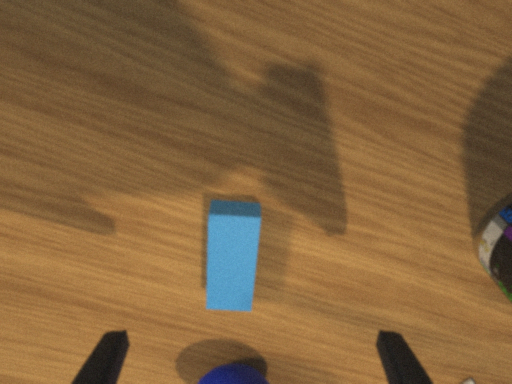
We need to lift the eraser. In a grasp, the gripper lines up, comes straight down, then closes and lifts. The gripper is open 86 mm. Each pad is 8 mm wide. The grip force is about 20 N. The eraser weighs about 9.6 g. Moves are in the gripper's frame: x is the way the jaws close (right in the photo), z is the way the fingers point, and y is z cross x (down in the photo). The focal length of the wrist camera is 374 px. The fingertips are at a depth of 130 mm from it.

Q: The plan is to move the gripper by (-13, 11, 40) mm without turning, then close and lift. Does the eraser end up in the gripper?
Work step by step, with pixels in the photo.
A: Open fingertips: (128, 280) and (318, 280)
Their height above the table: 7 mm
Way in: clear.
The fingers overlap it by 5 mm from their tips.
Width at the pads: 20 mm
Once gripped, the pads press on it about 5° from head-on.
Weight: about 9.6 g
Center of mass: (232, 258), 12 mm horizontally from the middle of where it's gripped
The pads can hold that.
Answer: Yes.
